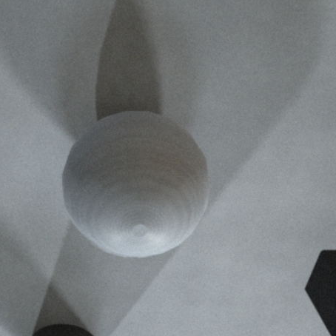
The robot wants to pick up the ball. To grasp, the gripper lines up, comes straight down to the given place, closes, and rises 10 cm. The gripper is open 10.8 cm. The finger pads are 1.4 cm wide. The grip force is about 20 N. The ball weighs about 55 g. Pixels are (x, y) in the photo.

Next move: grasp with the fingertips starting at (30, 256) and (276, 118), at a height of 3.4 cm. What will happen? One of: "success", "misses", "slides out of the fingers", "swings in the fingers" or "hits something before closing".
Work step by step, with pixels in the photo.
Way in: clear.
The fingers overlap it by 2.2 cm from their tips.
Width at the pads: 5.3 cm
Once gripped, the pads press on it about 10° from head-on.
Weight: about 55 g
Center of mass: (134, 183), 0.2 cm horizontally from the middle of where it's gripped
The pads can hold that.
Answer: success
